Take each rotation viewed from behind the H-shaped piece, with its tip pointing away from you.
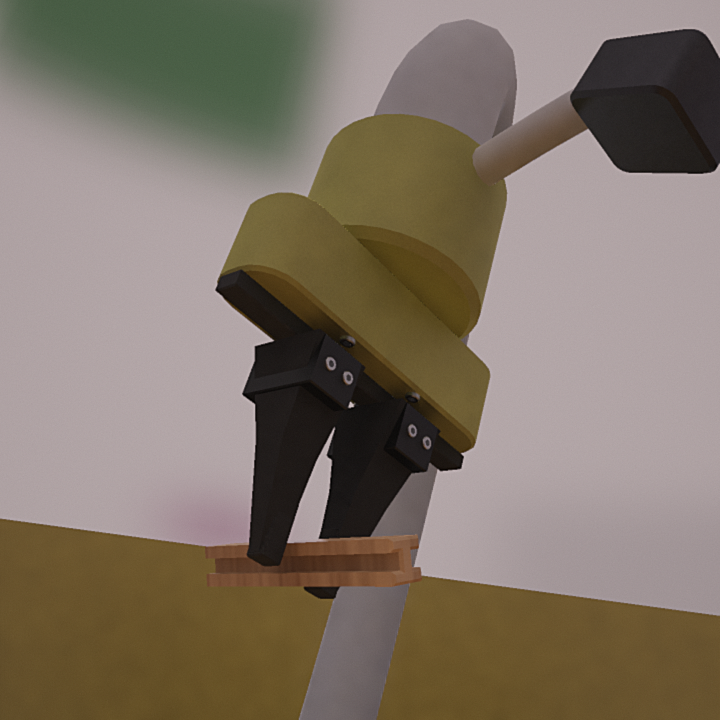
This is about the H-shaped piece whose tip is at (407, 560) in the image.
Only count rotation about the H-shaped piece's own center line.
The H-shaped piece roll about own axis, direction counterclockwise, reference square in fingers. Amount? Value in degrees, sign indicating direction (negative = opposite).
-29.3
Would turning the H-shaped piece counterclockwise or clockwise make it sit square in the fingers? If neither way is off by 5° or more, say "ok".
counterclockwise
